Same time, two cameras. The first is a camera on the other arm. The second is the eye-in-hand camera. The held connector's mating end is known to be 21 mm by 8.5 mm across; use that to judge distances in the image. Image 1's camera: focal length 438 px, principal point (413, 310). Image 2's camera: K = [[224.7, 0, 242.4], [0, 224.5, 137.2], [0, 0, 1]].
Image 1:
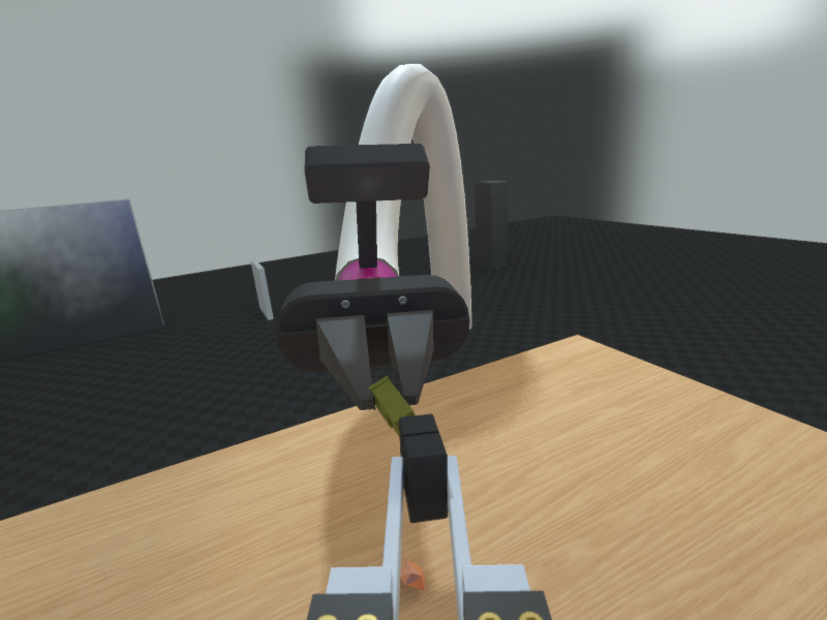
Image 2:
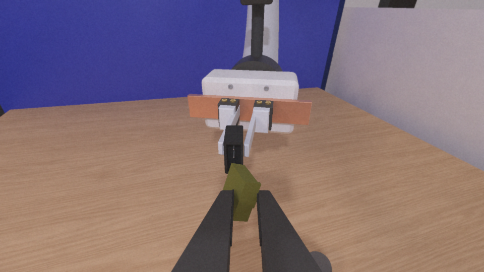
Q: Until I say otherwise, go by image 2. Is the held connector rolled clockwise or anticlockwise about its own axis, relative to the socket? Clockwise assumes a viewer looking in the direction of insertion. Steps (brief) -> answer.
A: Across its leading end, its midline runs from (226, 178) to (239, 180)
Matched to the socket, that would run from (225, 180) to (239, 178)
So it's rolled about 21° clockwise
=> clockwise
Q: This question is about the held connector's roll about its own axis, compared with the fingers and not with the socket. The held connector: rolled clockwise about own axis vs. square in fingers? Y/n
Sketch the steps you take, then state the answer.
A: Across its leading end, its midline runs from (226, 178) to (239, 180)
Square in the fingers, that would run from (225, 180) to (239, 178)
So it's rolled about 19° clockwise
=> yes
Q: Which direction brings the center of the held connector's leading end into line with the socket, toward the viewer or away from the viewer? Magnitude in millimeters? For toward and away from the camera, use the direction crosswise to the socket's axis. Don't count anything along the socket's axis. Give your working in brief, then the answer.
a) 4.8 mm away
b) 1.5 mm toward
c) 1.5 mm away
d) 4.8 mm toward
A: Image 2: leading end at (232, 179), socket at (233, 158)
Image 1: leading end at (412, 433), socket at (417, 445)
Let g be the gap along the axis, d the offset away from image 2's camera, and s the offset to the right in image 2
s ≈ 0.1 mm
In image 2 it looks 12.5 mm out along the axis: 0.58 g + 0.81 d = 12.5
In image 1 it looks 5.0 mm out along the axis: 0.6 g - 0.8 d + 0.09 s = 5.0
Solving: g = 14.8 mm, d = 4.8 mm
=> d
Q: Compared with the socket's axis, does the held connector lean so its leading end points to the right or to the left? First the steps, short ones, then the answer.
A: Leading end at (232, 179)
20 mm back along its center line: (243, 198)
If it were straight, that would be at (231, 204)
The difference has a component of 12.3 px to the right
At about 1.91 px/mm, that's 12.3 / 1.91 = 6.4 mm
Its back end leans asin(6.4 / 20) = 19° that way, so its leading end points to the left
=> left
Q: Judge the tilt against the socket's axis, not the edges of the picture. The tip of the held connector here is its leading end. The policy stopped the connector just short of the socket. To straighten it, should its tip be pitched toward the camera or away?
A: Its tip should be pitched toward the camera.
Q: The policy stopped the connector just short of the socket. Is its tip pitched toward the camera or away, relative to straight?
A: Its tip is pitched away from the camera.
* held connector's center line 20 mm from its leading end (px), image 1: (390, 403)
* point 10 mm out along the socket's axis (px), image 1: (413, 429)
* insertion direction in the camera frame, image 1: [0.15, 0.31, -0.94]
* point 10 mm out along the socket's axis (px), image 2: (233, 168)
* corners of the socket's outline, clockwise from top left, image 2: (226, 144), (240, 144), (240, 171), (227, 171)
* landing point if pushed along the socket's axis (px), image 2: (233, 164)
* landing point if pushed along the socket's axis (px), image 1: (417, 456)
